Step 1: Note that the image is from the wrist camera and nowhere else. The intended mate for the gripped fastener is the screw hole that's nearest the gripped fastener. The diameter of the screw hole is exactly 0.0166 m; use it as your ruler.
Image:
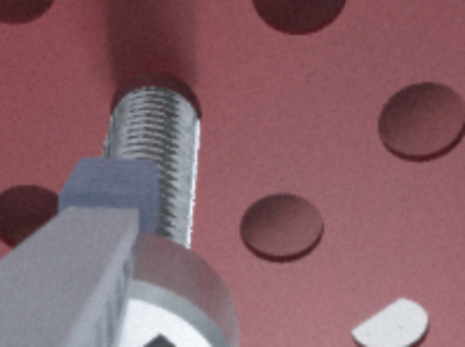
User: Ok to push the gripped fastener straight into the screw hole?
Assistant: Yes. It's lined up and straight, so slide it straight in.
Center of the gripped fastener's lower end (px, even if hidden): (155, 124)
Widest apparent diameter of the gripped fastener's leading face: 81 px
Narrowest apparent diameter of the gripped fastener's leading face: 72 px
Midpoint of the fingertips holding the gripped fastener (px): (119, 310)
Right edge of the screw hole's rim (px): (200, 121)
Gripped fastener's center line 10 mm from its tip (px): (151, 150)
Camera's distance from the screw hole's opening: 18.6 cm
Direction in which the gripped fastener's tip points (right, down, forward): [0.00, -0.55, 0.84]
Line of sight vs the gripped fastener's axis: 27°
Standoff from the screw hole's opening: 4 mm
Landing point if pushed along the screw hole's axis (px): (157, 114)
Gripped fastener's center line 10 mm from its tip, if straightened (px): (151, 152)
